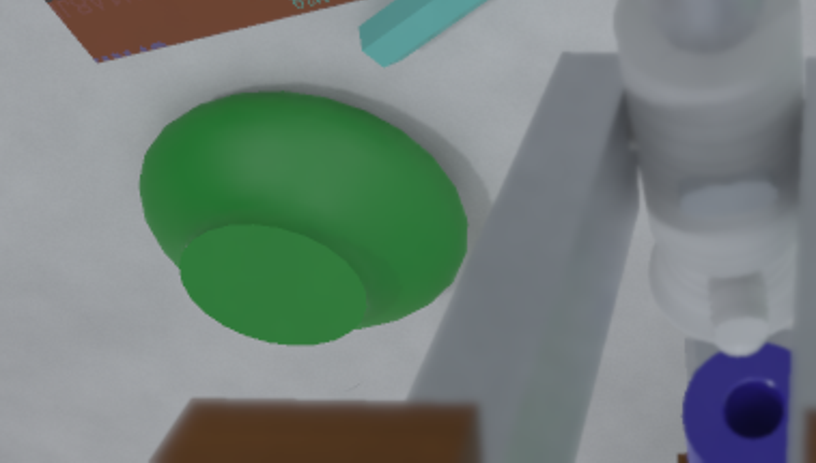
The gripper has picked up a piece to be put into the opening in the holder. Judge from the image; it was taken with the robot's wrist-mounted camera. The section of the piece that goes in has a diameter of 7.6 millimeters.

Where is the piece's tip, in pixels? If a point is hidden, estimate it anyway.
[740, 330]
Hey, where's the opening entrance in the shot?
[753, 408]
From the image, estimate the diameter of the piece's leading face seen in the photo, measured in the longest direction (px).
58 px
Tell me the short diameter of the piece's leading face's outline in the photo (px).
52 px
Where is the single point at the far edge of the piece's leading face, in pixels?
[738, 304]
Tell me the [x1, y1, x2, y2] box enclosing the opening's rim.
[723, 379, 784, 437]
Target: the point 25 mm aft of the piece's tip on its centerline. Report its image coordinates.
[729, 230]
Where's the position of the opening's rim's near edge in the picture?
[755, 437]
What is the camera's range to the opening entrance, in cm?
21.0 cm
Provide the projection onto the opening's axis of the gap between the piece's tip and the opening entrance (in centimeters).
2.18 cm
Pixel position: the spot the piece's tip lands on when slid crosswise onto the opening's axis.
[749, 338]
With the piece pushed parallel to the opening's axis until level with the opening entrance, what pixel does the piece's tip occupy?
[745, 400]
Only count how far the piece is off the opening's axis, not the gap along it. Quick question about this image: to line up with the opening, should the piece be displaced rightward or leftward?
It should be displaced rightward.
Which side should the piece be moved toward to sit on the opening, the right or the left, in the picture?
right
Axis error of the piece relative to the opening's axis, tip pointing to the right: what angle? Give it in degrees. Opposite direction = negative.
1
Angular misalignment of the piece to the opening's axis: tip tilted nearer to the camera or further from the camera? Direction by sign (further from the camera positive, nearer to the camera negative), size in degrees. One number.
-1
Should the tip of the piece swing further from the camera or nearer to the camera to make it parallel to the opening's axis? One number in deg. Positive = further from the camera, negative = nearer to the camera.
1
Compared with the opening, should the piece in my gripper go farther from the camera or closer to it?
It should go closer to the camera.
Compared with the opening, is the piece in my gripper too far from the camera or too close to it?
It's too far from the camera.
